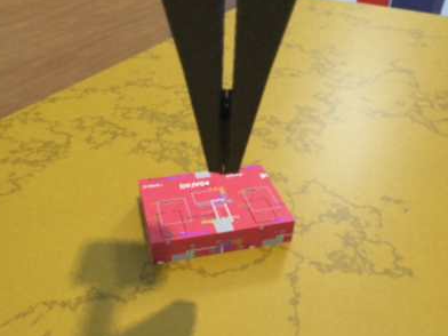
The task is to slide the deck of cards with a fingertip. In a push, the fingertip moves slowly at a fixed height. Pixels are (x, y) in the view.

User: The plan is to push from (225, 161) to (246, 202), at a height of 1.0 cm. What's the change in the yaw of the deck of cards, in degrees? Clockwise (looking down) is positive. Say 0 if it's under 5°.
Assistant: 36
